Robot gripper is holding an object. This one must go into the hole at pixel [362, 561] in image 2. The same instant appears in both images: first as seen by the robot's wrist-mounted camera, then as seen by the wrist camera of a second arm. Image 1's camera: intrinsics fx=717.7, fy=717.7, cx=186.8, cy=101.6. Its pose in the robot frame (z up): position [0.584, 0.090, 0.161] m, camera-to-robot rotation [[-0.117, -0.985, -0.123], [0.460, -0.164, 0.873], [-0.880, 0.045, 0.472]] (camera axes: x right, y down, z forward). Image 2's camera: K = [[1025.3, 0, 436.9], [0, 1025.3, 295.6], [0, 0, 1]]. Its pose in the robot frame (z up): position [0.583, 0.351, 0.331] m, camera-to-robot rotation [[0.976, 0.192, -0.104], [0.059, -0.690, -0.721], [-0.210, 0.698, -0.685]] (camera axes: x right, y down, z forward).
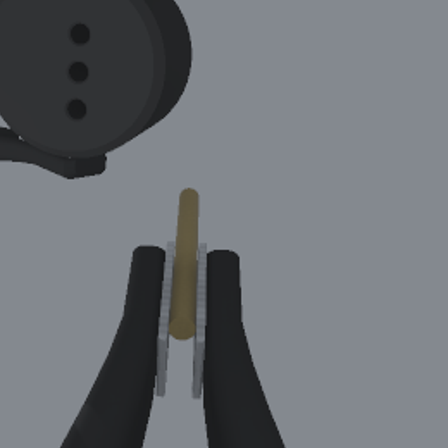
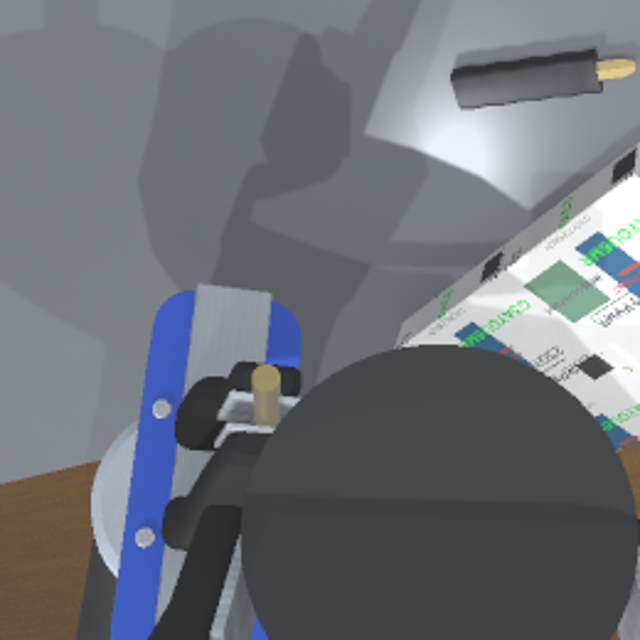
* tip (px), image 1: (189, 197)
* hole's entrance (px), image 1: (76, 109)
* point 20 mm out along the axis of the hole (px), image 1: (38, 125)
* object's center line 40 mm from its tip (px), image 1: (183, 300)
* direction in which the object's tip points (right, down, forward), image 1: [0.03, -0.31, 0.95]
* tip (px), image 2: (266, 378)
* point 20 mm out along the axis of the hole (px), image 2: (369, 597)
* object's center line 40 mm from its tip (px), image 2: (267, 423)
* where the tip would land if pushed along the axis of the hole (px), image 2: (265, 376)
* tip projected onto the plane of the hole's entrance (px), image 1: (190, 196)

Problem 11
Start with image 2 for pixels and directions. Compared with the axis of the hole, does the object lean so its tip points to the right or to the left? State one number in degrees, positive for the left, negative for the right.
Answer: -4

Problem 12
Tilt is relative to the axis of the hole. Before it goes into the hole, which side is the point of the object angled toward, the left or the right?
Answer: It's angled toward the right.

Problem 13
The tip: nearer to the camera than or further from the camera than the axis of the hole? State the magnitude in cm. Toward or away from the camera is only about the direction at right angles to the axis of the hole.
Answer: further, 3.20 cm

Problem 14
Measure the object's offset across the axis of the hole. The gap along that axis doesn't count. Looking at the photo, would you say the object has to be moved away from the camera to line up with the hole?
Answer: No

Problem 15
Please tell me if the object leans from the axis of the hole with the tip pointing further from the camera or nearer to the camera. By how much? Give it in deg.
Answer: nearer, 15°

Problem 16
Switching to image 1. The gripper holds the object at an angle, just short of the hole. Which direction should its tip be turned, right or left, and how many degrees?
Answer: Right, 12 degrees

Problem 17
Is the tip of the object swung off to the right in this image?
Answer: No.
